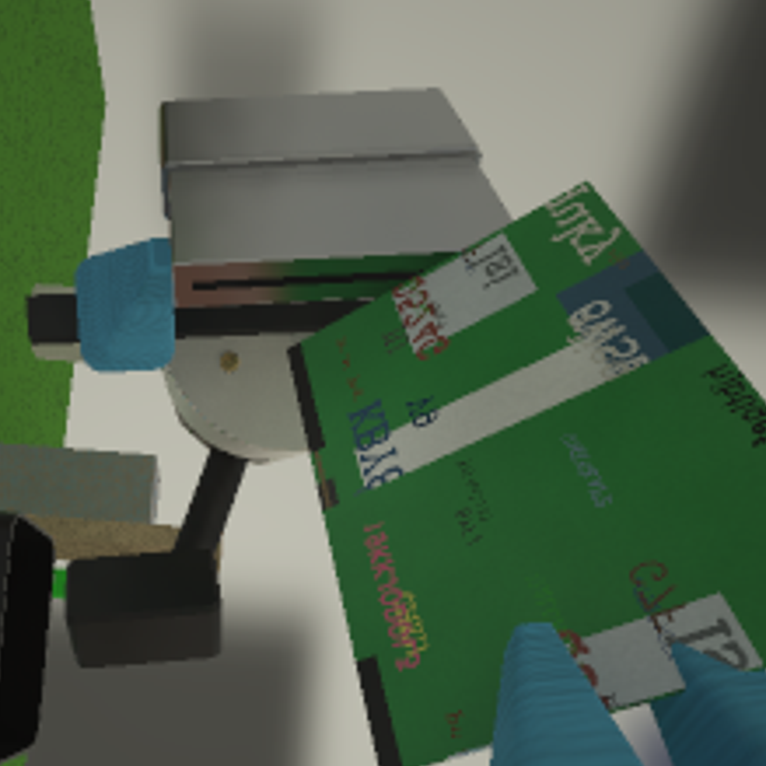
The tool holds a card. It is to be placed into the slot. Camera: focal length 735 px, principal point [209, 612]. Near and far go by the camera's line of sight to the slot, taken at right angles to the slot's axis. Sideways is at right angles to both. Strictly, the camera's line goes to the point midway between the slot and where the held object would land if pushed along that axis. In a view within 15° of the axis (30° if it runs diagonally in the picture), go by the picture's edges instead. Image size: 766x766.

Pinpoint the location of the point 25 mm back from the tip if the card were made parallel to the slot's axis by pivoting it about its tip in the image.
[461, 358]
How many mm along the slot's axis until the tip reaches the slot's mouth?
0.4 mm
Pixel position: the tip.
[425, 273]
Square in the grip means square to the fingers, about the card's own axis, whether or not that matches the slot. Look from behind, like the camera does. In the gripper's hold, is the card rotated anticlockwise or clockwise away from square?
It's rotated anticlockwise by 31 degrees.
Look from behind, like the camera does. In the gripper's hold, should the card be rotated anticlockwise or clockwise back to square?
It should be rotated clockwise by 31 degrees.
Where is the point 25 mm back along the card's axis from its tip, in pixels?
[464, 360]
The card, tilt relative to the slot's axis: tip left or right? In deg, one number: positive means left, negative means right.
1
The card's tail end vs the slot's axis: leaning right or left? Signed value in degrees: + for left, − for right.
-1
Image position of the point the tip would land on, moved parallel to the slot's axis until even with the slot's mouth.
[424, 271]
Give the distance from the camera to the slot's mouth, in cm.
14.3 cm
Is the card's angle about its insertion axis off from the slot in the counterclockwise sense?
Yes.
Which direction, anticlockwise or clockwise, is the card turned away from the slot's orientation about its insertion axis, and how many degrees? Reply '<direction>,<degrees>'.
anticlockwise,31
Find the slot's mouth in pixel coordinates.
[348, 278]
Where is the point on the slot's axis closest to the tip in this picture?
[348, 279]
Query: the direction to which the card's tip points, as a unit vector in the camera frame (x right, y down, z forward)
[-0.07, -0.81, 0.59]
